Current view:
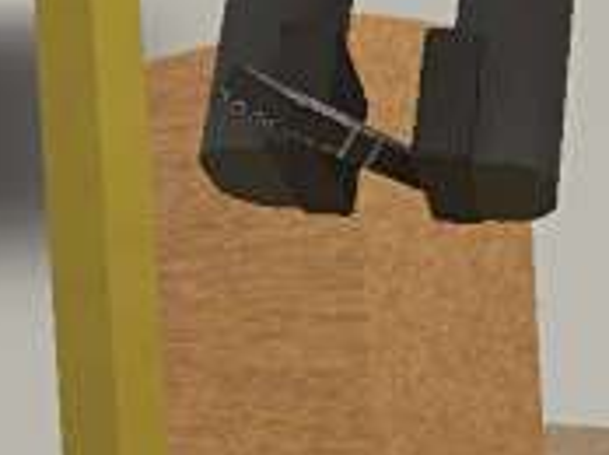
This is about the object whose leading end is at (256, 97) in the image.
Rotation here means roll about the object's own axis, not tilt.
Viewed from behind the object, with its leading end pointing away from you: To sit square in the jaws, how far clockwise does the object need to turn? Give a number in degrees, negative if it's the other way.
29
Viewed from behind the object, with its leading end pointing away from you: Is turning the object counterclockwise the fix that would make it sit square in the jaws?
No
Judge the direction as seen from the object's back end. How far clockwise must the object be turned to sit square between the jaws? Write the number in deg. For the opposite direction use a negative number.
29
